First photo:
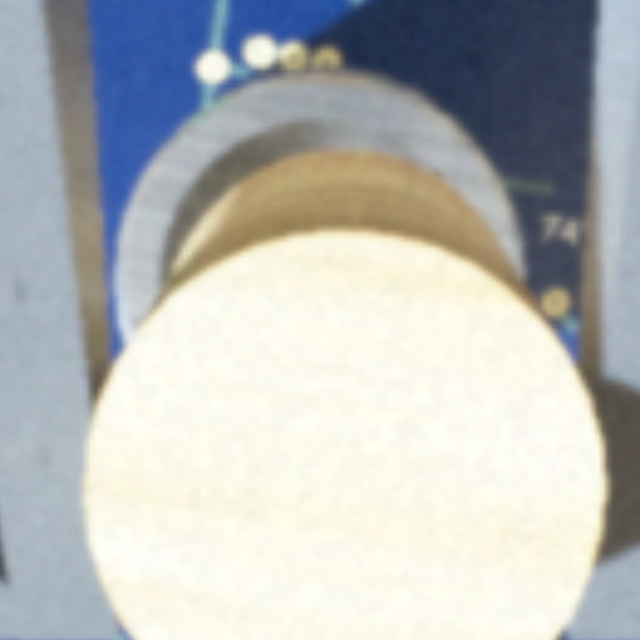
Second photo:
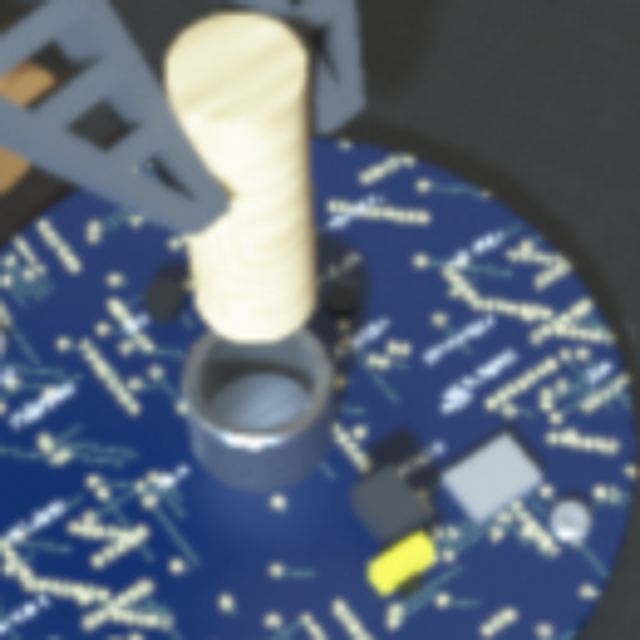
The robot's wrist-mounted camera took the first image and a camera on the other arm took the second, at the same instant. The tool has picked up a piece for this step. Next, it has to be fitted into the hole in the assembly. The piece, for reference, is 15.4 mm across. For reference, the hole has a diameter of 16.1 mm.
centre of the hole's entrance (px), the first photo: [319, 282]
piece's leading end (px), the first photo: [344, 327]
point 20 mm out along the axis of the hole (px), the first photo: [316, 324]
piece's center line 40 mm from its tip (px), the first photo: [344, 463]
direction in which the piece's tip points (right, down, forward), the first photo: [0.00, -0.20, 0.98]
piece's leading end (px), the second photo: [256, 288]
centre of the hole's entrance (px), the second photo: [257, 376]
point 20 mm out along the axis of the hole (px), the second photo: [249, 298]
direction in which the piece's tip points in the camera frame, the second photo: [0.03, 0.49, 0.87]
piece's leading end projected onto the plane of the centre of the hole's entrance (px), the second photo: [264, 370]
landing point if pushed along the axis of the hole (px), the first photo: [344, 282]
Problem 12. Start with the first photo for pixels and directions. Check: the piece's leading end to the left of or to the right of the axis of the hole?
right
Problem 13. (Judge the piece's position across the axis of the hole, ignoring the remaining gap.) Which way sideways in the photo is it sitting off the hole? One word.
right
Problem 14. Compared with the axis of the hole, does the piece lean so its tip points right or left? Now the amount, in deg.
0°
